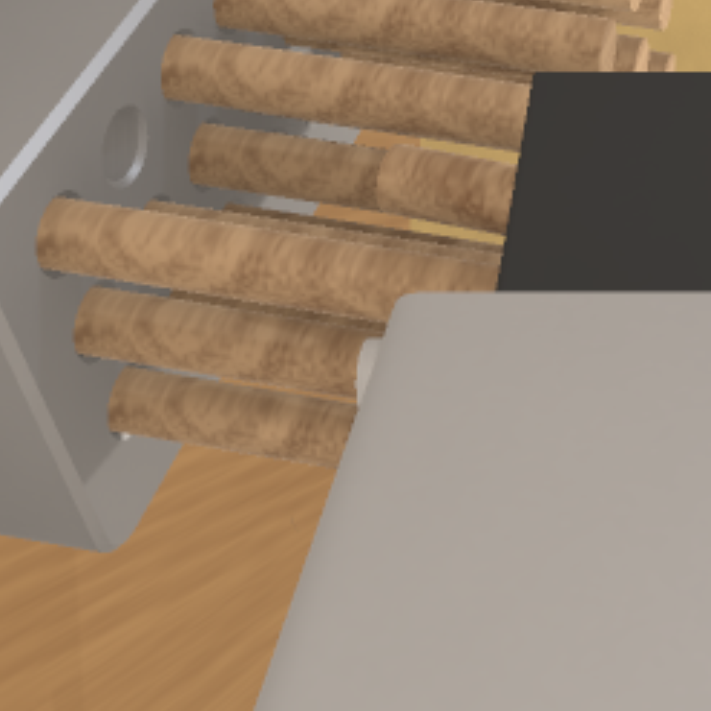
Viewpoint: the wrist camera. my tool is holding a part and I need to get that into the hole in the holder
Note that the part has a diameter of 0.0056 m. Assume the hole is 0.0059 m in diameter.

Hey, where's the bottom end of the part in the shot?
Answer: (392,178)
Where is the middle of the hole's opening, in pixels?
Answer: (125,146)
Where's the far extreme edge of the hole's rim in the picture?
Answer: (143,149)
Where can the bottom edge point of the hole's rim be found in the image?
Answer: (119,182)
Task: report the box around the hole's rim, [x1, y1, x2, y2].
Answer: [105, 111, 144, 182]
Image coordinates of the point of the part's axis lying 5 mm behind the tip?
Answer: (452,189)
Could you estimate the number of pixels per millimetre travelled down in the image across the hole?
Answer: 12.3
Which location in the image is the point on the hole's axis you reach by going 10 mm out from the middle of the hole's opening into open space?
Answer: (242,164)
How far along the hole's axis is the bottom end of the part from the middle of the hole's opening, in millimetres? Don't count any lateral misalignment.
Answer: 23.4 mm
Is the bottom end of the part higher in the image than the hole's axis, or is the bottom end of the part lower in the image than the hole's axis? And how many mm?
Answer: Higher, 0.7 mm
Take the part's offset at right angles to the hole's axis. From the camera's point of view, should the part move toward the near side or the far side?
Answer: Toward the far side.
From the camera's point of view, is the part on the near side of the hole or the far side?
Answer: The near side.
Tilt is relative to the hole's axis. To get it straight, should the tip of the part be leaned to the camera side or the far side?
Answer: Lean it 3.9° to the camera side.
